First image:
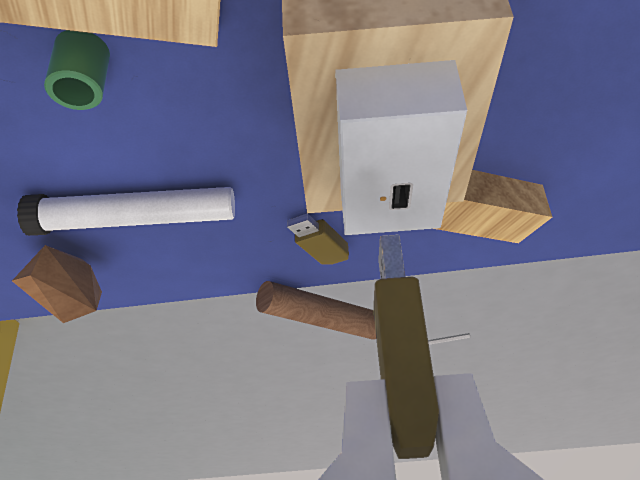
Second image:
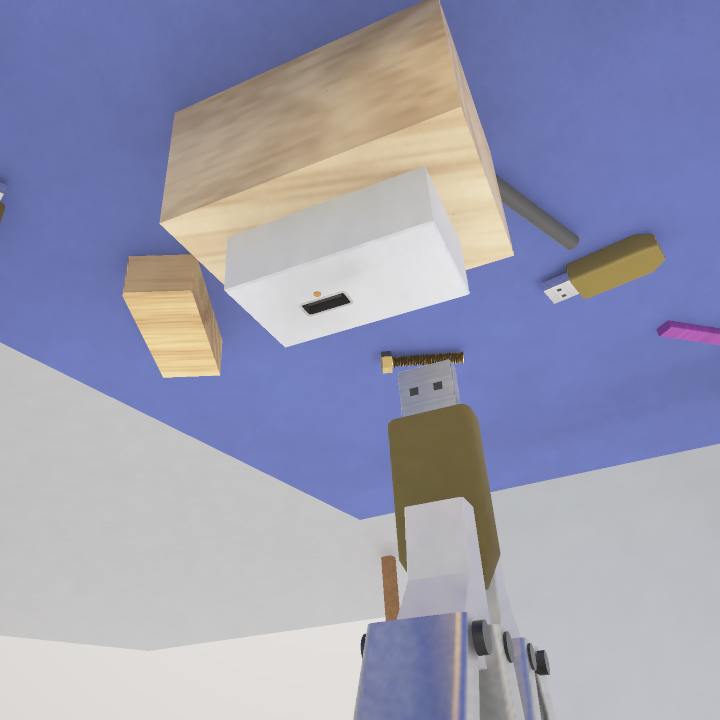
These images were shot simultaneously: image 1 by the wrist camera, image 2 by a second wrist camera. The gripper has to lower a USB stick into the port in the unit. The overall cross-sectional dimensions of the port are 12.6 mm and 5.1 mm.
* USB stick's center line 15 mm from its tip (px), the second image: (434, 432)
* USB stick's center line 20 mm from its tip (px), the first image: (398, 327)
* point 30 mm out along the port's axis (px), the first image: (414, 286)

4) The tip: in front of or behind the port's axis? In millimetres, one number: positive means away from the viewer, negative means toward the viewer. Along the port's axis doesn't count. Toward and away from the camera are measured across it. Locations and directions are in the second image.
-18

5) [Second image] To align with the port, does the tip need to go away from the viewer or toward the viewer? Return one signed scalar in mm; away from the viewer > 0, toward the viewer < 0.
+18
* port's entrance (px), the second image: (326, 304)
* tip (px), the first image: (388, 247)
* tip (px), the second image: (426, 369)
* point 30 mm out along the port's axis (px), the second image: (329, 403)
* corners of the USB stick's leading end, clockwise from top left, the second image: (397, 372), (449, 358), (455, 367), (404, 380)
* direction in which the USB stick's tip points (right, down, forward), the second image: [-0.05, -0.86, 0.51]
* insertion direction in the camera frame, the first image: [-0.05, -0.86, 0.51]
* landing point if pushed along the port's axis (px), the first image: (374, 140)

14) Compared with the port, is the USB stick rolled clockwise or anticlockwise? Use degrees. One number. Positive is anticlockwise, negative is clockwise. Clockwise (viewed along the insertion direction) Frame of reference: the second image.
0
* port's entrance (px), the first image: (400, 196)
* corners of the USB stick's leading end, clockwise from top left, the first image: (379, 235), (399, 233), (396, 258), (378, 260)
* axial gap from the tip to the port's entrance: 32 mm

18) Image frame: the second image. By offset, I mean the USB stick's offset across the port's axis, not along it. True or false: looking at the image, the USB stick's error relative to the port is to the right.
True

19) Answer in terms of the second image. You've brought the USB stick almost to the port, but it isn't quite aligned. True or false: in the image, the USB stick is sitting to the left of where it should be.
False
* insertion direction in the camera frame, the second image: [-0.05, -0.86, 0.51]
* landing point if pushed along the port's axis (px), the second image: (411, 254)

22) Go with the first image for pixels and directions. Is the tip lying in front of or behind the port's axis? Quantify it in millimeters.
28 mm in front

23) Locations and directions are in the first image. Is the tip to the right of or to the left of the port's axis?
left

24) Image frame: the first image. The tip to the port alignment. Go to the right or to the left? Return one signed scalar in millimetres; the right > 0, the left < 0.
+5
